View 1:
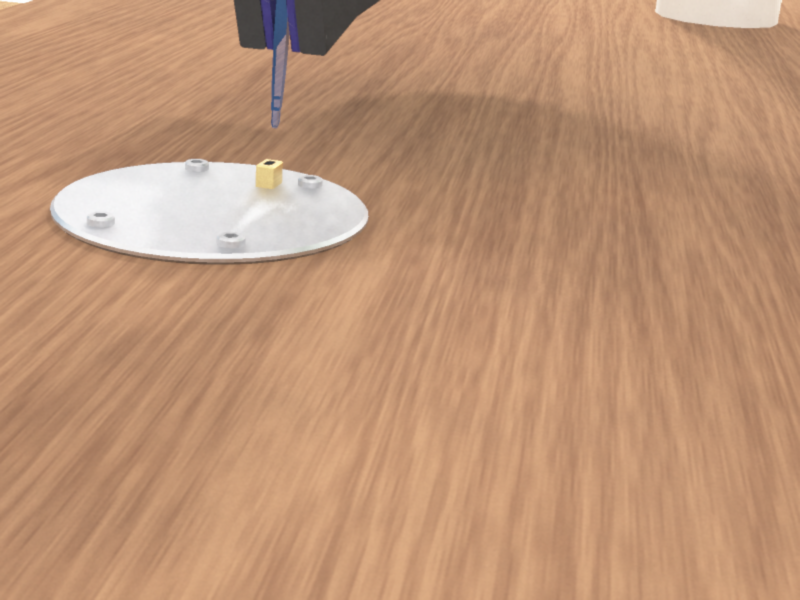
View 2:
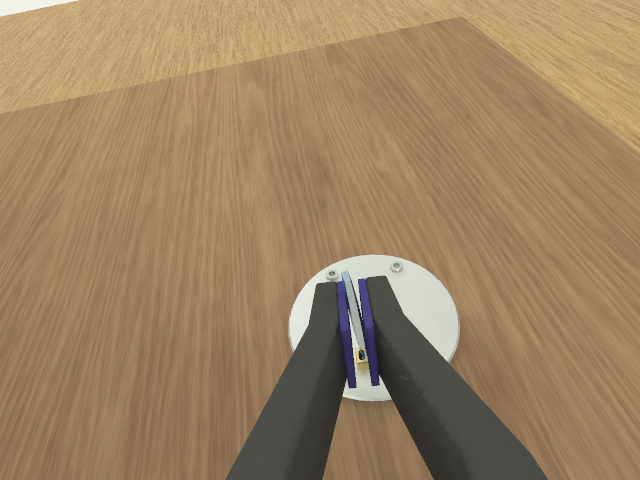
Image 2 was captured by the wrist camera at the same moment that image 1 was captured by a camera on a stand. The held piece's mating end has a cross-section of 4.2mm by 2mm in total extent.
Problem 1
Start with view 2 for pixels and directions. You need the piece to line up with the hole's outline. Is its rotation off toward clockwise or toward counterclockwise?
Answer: It's off toward counterclockwise.

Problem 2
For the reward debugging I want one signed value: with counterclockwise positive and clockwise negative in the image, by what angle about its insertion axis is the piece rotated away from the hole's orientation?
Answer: 12°

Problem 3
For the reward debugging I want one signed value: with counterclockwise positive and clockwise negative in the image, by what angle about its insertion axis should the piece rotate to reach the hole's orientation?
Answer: -12°

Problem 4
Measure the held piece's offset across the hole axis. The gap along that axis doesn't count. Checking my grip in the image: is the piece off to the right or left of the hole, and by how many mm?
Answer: Right, 1.3 mm

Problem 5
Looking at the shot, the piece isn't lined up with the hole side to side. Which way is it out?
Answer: Right

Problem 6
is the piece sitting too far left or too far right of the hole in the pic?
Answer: too far right

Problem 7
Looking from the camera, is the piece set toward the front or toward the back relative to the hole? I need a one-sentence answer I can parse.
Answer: It is set toward the front.

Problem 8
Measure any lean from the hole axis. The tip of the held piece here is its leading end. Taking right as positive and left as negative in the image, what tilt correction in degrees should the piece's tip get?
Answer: -3°

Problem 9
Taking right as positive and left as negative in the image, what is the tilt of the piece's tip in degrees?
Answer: 3°

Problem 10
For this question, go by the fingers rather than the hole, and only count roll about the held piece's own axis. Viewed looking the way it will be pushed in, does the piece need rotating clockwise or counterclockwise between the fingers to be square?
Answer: clockwise
